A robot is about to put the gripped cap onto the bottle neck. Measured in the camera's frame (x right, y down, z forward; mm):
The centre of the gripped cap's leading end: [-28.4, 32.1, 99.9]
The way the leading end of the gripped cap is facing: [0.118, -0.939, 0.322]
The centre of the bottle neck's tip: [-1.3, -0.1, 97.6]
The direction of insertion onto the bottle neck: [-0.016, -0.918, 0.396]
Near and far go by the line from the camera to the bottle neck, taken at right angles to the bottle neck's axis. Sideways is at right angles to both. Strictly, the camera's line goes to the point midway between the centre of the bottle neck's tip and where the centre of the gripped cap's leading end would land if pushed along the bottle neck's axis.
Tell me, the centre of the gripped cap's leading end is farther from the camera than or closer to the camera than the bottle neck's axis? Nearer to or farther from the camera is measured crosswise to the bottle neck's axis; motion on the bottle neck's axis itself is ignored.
Farther

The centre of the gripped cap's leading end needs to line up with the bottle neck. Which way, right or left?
Right

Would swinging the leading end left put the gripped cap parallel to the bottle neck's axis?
Yes

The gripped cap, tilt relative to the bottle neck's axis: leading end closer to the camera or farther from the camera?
Closer
